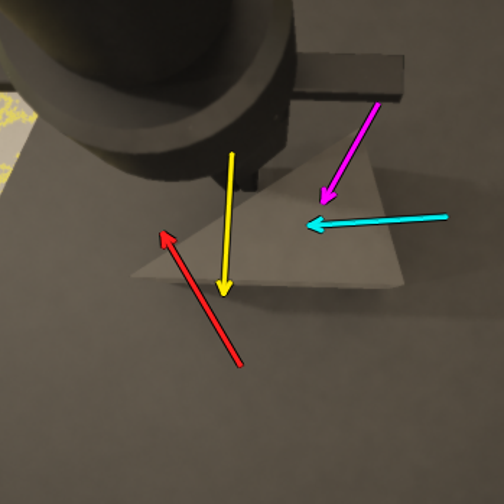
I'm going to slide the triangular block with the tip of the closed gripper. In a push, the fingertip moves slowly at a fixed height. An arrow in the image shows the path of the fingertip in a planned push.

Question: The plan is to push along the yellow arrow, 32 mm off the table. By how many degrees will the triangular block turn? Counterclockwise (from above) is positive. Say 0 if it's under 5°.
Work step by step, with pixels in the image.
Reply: The push goes from (231, 154) to (223, 293).
In the image, it goes mostly down.
The center of mass is at (300, 238). Projected to the push's height, it's at (299, 233).
The push's line passes left of the center of mass.
Pushing down, left of the center of mass, turns it counterclockwise.
Answer: 36
